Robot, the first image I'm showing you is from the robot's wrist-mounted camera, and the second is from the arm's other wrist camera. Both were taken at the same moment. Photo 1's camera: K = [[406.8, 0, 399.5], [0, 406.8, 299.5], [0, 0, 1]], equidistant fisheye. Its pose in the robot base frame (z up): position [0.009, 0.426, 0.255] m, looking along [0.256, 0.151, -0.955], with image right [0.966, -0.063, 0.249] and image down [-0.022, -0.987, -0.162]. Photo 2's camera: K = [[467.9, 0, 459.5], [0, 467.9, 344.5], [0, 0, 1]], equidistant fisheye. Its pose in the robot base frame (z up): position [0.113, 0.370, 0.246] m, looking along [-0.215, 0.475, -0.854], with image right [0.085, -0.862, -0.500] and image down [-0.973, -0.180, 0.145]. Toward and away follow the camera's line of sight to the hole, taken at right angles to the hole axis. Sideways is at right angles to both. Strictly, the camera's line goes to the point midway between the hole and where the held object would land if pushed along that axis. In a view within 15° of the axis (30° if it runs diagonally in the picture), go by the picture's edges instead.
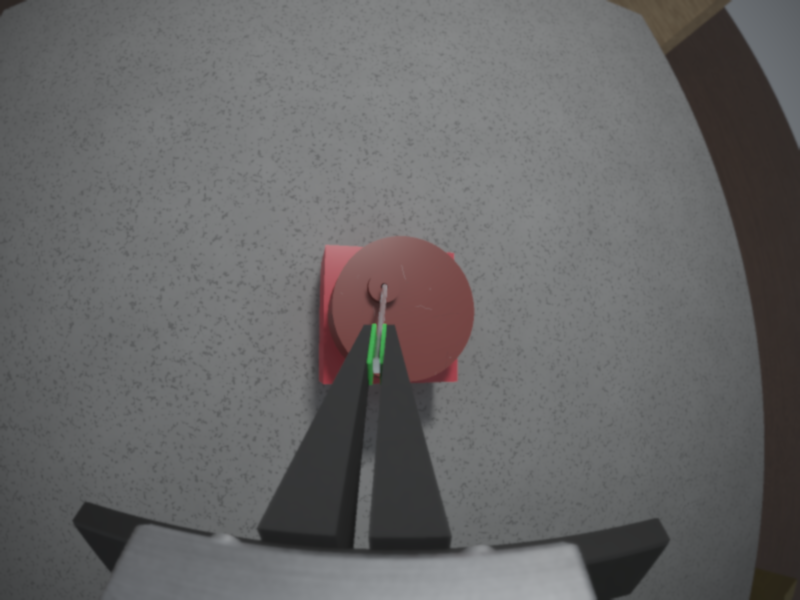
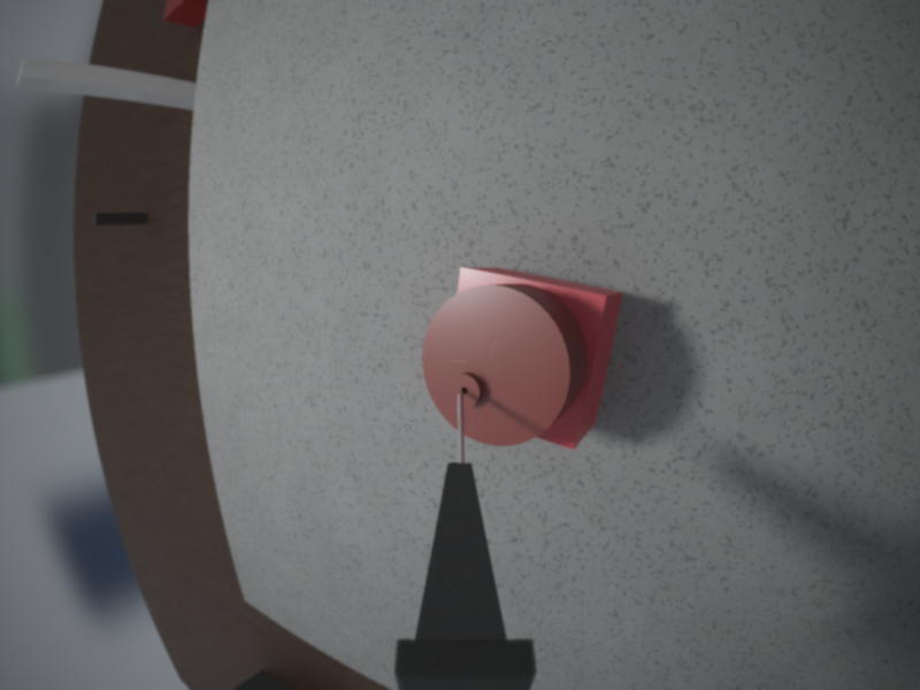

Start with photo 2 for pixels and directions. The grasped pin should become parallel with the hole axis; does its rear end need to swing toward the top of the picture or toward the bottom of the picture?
up

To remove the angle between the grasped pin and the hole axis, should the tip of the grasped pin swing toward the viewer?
yes

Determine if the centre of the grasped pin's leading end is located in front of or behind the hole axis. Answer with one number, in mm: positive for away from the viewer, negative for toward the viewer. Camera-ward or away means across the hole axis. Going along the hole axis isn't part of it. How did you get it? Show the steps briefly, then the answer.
Photo 2: tip at [460, 391], hole at [464, 390]
Photo 1: tip at [384, 284], hole at [384, 286]
Let g be the gap along the axis, d the offset away from photo 2's camera, and s the offset downward in photo 2
s ≈ -0.5 mm
In photo 2 it looks 1.5 mm out along the axis: 0.54 g + 0.84 d = 1.5
In photo 1 it looks -0.6 mm across the axis (down is positive): -1.0 d - 0.1 s = -0.6
Solving: g = 1.8 mm, d = 0.6 mm
Final answer: +0.6
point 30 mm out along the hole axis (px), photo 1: [400, 271]
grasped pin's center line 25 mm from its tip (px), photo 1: [382, 305]
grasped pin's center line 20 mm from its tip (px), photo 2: [461, 418]
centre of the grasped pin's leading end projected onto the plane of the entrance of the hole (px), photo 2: [462, 390]
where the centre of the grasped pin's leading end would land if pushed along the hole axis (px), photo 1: [384, 284]

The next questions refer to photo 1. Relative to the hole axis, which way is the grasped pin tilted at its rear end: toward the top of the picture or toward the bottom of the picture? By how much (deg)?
31 degrees down
